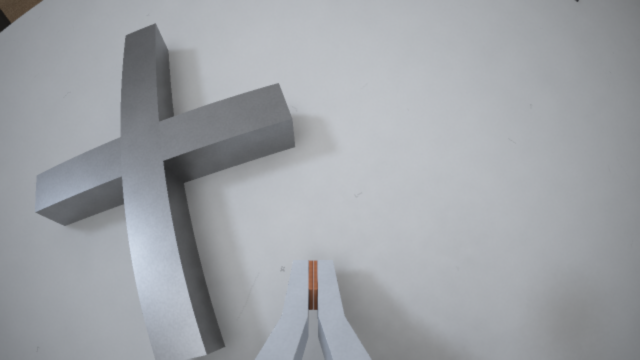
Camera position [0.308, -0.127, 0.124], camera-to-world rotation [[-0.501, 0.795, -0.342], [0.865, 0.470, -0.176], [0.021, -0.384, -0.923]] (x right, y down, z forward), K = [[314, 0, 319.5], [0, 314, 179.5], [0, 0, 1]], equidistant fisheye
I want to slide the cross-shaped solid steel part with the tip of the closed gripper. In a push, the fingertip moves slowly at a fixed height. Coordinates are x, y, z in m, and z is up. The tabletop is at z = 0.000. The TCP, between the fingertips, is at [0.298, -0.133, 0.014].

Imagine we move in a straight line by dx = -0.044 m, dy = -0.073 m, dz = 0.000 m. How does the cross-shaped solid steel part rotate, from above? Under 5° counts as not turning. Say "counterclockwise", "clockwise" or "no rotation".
counterclockwise

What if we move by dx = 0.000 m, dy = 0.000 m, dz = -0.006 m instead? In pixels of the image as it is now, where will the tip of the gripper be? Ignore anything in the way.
[313, 272]

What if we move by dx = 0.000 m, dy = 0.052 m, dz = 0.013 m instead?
[455, 340]
